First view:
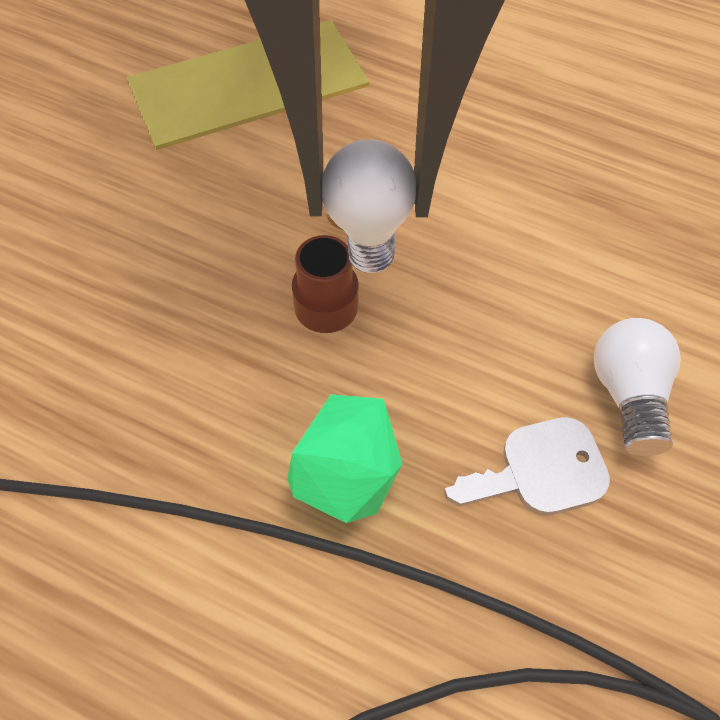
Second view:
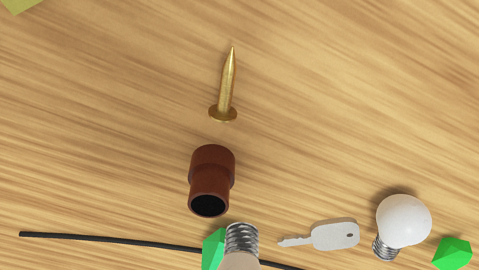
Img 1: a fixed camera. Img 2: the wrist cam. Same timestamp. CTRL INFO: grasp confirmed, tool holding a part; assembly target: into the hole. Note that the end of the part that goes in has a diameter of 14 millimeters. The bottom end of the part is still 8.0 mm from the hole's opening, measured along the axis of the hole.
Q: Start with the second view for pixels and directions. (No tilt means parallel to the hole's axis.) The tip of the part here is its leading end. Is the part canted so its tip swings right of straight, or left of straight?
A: Right
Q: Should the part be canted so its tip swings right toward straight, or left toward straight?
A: Left
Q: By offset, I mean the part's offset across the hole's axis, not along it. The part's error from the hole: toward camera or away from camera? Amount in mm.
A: Away from camera, 4 mm.
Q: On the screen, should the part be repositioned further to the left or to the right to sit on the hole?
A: It should be repositioned further to the left.
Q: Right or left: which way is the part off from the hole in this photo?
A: It's off to the right.
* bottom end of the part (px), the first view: [371, 255]
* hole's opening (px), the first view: [323, 257]
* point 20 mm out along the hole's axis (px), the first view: [321, 215]
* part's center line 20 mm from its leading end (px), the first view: [369, 212]
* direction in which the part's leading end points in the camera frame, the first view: [0.04, 0.48, 0.87]
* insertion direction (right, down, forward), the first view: [-0.01, 0.48, 0.87]
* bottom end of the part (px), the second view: [242, 230]
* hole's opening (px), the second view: [208, 206]
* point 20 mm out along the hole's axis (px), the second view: [203, 249]
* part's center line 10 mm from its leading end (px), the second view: [241, 252]
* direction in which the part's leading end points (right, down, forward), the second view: [0.06, -0.63, 0.78]
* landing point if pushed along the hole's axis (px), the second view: [242, 214]
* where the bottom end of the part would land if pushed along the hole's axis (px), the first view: [371, 271]
